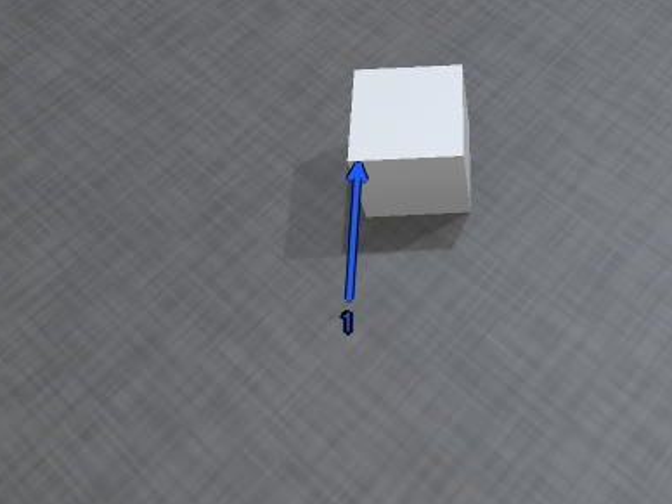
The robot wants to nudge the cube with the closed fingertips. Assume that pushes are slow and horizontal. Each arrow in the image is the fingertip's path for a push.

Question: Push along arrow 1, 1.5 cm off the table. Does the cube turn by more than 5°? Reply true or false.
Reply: true
